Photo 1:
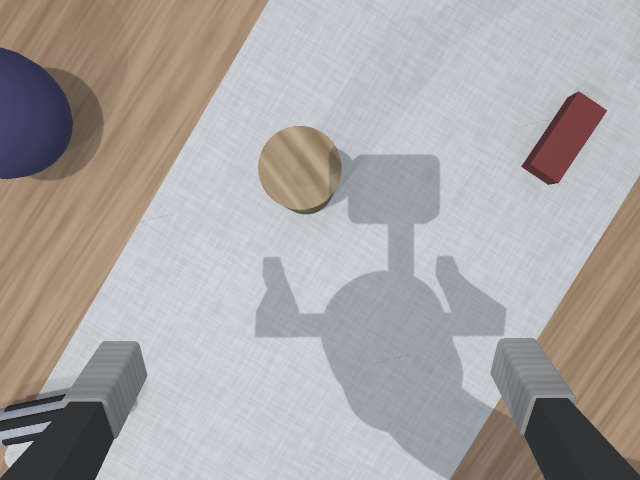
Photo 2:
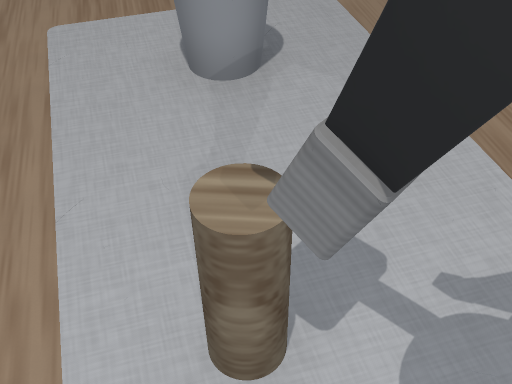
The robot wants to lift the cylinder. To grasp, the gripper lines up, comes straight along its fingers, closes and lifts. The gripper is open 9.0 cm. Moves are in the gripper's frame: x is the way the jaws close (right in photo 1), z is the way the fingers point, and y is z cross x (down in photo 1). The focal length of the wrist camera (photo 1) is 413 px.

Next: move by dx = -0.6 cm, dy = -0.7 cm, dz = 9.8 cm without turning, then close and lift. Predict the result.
It's held firmly, and lifts cleanly.

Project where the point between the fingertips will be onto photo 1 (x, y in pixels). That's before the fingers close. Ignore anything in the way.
(304, 194)

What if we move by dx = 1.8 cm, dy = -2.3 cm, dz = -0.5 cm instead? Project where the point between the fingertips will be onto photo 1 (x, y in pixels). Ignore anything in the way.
(399, 294)

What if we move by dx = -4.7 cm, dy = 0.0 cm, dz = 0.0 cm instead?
(135, 359)
